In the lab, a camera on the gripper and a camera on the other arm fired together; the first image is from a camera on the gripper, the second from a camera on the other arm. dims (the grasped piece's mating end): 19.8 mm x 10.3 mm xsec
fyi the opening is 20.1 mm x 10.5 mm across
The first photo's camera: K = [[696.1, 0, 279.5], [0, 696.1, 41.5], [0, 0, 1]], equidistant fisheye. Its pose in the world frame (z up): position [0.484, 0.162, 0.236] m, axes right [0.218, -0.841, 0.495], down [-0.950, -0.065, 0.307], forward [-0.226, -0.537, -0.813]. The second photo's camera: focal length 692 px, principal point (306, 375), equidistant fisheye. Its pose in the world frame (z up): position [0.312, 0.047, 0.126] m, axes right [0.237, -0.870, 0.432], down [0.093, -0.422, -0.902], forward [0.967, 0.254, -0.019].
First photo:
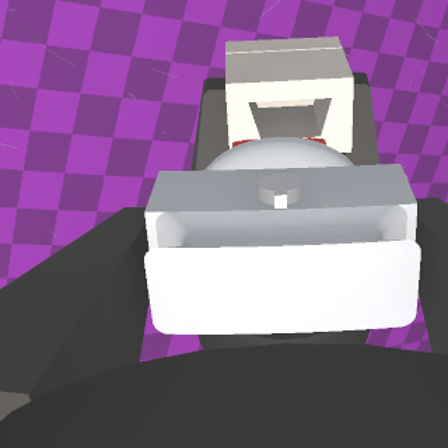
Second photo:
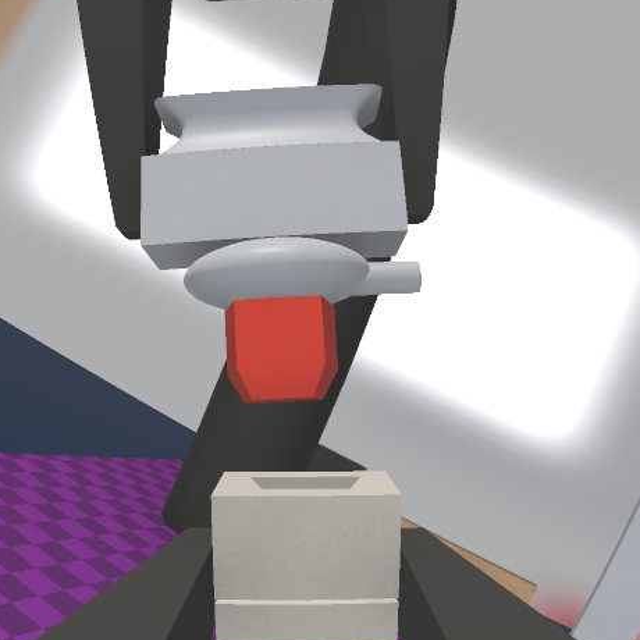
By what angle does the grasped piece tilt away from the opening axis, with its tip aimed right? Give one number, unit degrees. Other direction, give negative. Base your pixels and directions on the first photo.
2
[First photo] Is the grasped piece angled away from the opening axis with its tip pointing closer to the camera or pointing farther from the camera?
Farther
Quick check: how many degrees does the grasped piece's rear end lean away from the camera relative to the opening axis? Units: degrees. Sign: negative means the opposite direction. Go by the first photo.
-9
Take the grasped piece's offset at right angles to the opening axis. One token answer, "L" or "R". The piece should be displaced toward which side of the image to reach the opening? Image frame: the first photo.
R
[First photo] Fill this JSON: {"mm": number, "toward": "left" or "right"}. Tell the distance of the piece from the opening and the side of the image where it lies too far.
{"mm": 4, "toward": "left"}
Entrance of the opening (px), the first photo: (290, 119)
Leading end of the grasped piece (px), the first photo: (279, 153)
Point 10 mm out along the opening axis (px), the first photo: (294, 140)
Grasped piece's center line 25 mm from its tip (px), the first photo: (280, 204)
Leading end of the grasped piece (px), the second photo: (283, 400)
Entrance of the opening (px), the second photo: (305, 482)
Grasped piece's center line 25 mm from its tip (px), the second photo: (276, 258)
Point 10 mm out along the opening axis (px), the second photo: (305, 425)
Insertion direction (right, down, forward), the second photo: [0.00, 1.00, 0.05]
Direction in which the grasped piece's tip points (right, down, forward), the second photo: [0.06, 0.99, -0.10]
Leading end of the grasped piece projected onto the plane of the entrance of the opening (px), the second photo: (284, 483)
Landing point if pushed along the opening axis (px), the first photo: (275, 122)
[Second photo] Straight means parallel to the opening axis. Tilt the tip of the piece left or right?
Left
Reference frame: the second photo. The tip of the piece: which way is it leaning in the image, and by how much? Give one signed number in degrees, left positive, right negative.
-3°
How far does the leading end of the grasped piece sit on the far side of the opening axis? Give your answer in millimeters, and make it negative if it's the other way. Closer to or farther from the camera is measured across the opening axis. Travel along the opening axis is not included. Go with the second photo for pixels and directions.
0
